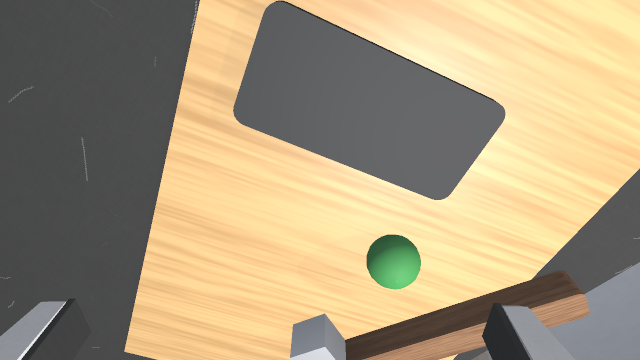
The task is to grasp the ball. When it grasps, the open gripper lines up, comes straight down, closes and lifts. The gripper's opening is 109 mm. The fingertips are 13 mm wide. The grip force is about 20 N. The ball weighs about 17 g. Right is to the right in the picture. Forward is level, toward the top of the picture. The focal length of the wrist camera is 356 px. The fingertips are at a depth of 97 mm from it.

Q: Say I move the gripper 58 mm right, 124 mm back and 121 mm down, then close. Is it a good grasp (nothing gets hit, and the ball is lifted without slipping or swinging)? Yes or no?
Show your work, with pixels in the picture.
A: Open fingertips: (313, 294) and (461, 295)
Their height above the table: 23 mm
Way in: clear.
Between the pads: nothing. They close 4 mm to the side of it.
Answer: No
